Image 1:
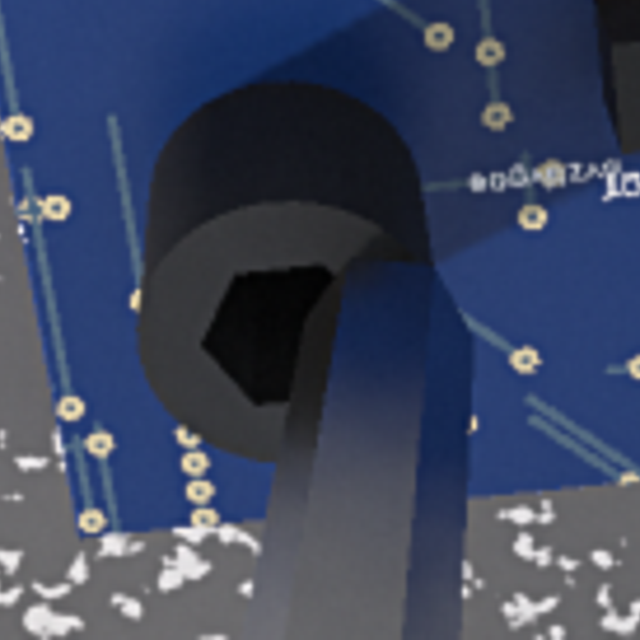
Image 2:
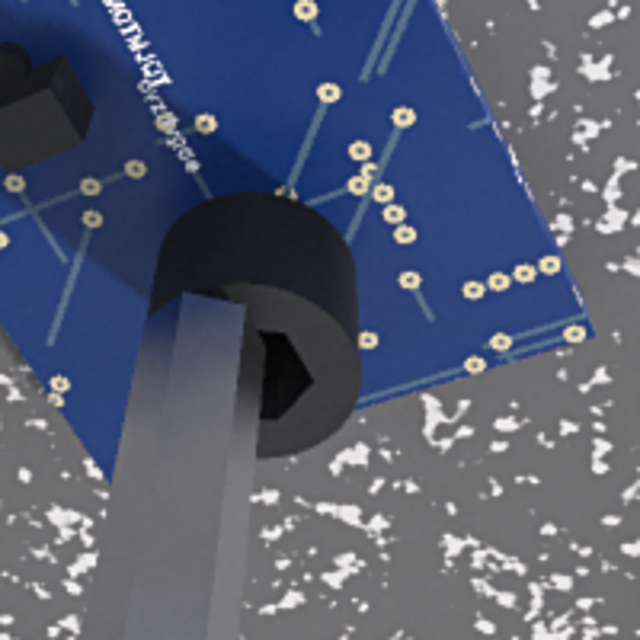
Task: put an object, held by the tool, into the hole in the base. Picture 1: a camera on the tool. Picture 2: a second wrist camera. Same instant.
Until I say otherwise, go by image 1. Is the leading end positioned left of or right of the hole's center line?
Right
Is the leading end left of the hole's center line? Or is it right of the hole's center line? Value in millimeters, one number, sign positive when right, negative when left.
5
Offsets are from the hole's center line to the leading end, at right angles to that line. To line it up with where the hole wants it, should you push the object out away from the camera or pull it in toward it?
Push out
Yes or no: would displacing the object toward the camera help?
No
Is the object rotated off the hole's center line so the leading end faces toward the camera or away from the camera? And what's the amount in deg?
Away, 5.9 degrees
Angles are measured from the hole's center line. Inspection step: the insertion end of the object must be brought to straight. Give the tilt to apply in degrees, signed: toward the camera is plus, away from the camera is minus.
5.9°
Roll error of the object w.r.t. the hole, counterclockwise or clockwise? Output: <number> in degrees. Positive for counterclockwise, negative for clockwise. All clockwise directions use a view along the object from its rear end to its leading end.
-8.4
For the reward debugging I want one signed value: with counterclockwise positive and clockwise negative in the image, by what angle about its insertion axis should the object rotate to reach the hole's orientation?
8.4°
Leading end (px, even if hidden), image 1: (390, 323)
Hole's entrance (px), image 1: (289, 335)
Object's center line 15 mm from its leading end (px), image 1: (366, 514)
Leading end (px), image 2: (205, 328)
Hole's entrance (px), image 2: (248, 374)
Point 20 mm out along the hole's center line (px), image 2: (232, 604)
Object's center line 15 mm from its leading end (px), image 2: (178, 513)
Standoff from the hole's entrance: 1 mm
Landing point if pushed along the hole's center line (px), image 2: (206, 321)
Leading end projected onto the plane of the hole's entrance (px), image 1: (389, 313)
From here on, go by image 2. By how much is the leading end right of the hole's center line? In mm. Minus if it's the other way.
-3
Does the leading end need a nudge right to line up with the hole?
Yes
